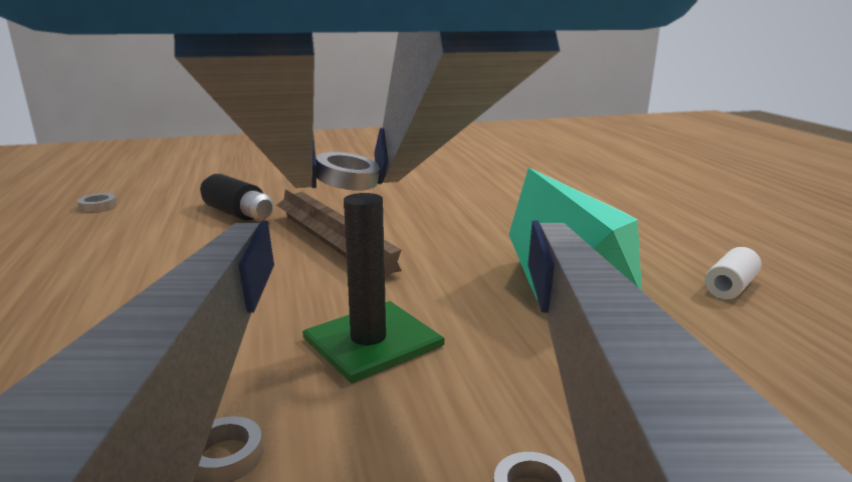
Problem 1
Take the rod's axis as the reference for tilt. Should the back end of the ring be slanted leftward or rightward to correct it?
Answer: It should be slanted leftward.

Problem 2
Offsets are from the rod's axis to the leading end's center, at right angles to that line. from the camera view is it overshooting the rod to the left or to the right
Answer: to the left

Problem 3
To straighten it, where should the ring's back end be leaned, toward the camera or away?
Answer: It should be leaned away from the camera.

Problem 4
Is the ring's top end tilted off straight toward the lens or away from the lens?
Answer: Toward the lens, 2 degrees.

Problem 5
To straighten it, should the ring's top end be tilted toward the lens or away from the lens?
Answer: Away from the lens, 2 degrees.
